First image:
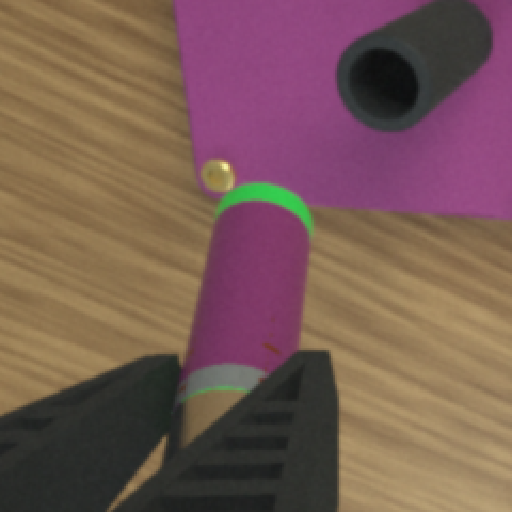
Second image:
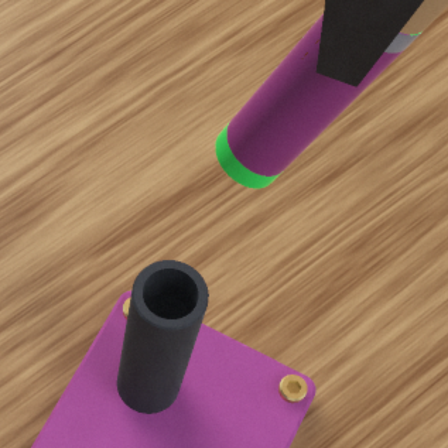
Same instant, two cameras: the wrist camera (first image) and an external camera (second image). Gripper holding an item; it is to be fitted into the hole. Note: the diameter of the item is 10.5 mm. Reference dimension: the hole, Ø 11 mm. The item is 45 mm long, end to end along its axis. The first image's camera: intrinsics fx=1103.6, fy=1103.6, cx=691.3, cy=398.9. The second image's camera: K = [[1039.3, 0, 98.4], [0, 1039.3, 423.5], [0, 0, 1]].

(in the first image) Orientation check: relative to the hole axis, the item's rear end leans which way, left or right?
Right

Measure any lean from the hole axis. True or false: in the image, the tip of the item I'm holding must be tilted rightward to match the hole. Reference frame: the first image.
True

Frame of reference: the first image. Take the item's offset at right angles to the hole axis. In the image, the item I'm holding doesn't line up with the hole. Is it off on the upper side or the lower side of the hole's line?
lower

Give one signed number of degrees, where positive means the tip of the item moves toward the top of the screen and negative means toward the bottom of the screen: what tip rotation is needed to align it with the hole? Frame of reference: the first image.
-18

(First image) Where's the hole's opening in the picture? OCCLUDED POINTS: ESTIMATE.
(383, 84)

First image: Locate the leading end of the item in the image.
(265, 220)

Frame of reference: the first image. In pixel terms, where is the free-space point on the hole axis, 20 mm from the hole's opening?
(343, 111)

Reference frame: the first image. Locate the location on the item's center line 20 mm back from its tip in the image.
(247, 331)

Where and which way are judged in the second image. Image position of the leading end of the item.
(244, 159)

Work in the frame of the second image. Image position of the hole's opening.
(170, 293)

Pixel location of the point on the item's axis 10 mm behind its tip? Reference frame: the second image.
(282, 118)

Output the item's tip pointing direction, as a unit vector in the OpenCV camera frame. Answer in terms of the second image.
[-0.41, 0.35, 0.85]

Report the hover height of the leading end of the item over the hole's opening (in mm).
50.9

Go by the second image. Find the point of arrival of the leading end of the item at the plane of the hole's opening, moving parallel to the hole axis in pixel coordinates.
(198, 306)

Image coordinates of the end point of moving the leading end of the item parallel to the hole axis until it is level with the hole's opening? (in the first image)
(387, 123)

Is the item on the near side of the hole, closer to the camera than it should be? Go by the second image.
Yes

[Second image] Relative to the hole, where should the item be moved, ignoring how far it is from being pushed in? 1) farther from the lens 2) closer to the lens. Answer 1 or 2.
1
